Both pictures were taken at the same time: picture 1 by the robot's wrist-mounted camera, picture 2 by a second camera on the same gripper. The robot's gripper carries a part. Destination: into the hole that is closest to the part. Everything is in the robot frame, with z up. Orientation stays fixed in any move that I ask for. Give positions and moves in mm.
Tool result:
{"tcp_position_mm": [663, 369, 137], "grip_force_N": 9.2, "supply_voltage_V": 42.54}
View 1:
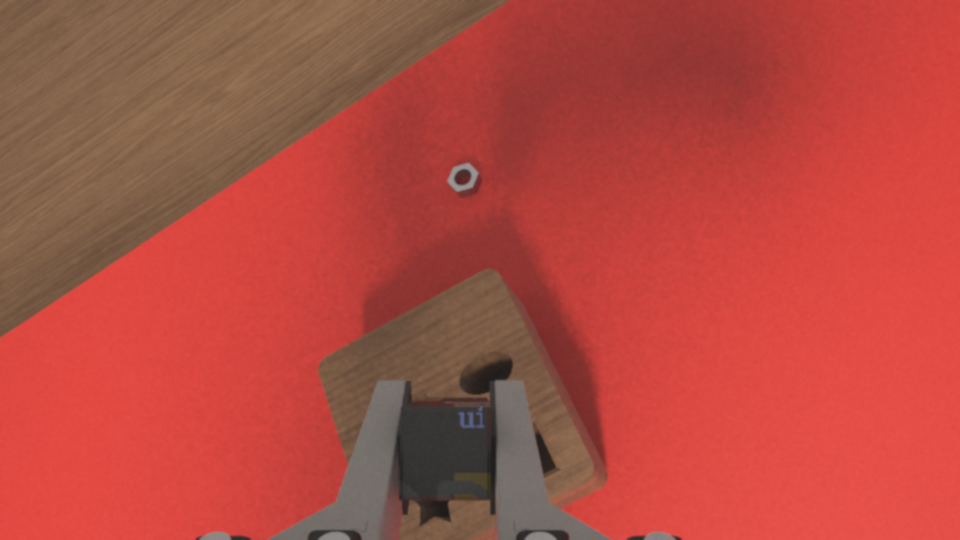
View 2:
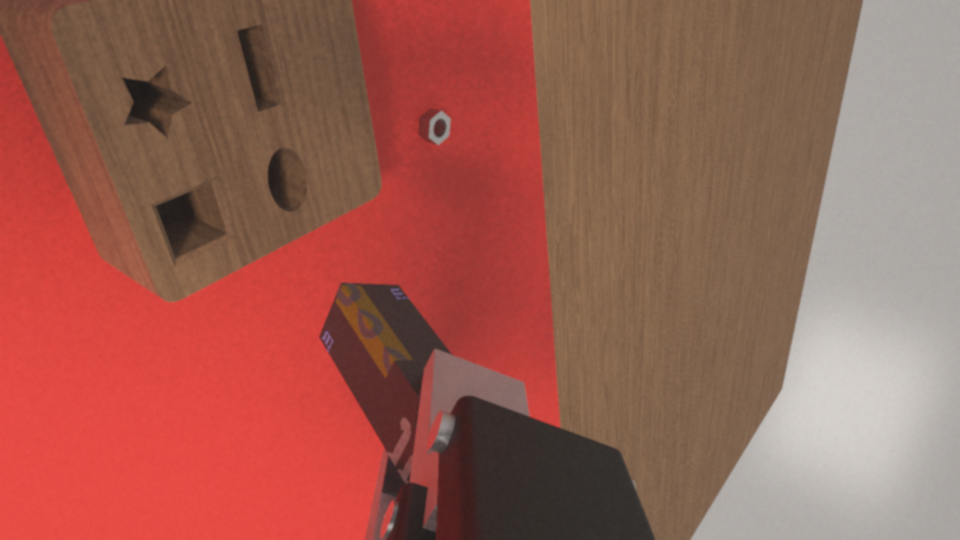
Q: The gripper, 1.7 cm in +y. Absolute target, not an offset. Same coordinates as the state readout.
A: [663, 386, 137]
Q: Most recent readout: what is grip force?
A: 9.2 N
